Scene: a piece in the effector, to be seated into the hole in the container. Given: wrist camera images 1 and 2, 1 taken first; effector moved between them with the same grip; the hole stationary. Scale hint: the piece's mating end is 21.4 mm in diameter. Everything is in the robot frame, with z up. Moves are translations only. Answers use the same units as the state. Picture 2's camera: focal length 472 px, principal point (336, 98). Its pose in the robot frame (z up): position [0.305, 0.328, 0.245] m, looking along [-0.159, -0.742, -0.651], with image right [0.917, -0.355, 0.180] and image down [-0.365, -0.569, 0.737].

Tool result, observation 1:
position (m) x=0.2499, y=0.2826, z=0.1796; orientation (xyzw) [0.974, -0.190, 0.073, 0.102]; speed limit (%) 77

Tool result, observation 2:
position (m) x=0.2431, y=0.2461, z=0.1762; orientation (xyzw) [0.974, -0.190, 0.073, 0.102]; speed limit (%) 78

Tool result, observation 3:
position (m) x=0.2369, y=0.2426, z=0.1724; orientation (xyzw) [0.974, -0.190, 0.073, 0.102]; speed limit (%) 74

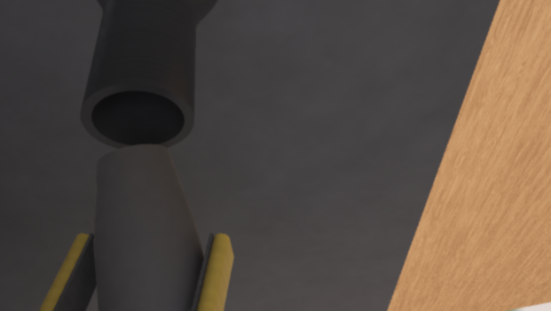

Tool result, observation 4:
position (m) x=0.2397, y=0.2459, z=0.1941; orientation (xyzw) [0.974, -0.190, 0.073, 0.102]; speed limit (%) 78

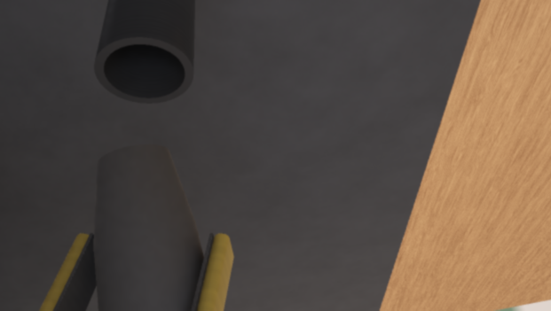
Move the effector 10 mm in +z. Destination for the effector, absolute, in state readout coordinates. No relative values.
x=0.2397, y=0.2459, z=0.2041

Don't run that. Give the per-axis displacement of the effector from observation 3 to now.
x=0.0028, y=0.0033, z=0.0217

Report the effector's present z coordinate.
0.1941
